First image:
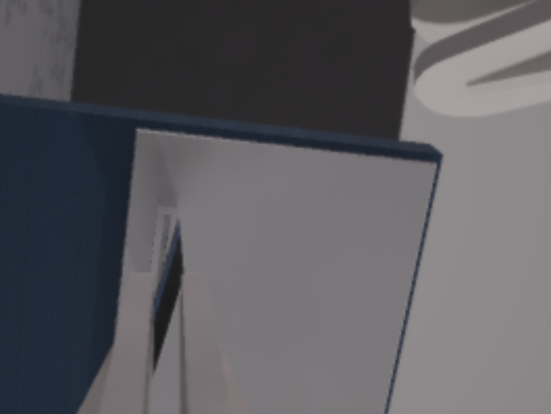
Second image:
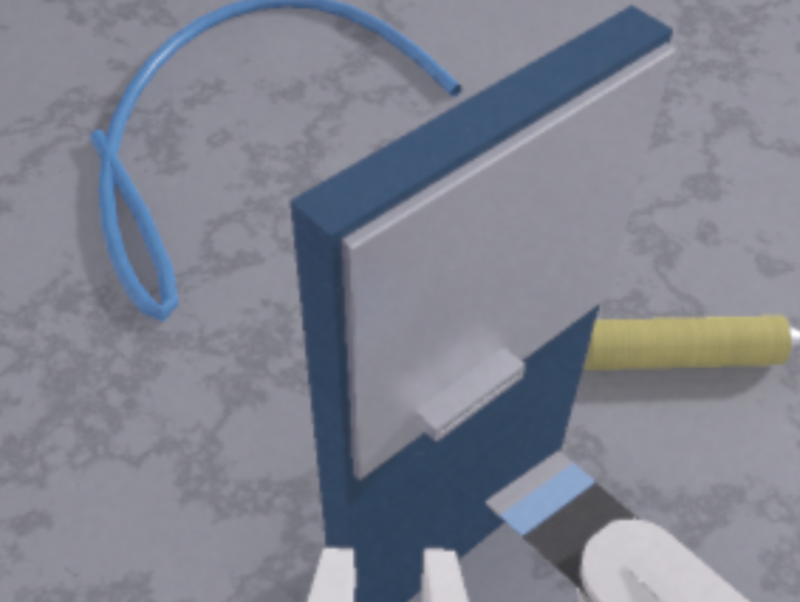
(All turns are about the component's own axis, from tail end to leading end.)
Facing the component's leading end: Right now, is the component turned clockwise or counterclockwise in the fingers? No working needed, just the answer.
Counterclockwise

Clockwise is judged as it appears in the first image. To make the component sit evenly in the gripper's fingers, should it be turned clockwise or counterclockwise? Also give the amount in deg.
15° counterclockwise

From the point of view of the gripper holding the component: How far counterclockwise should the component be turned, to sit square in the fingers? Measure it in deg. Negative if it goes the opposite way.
15

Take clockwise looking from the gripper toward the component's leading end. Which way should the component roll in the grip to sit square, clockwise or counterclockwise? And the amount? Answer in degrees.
15° counterclockwise
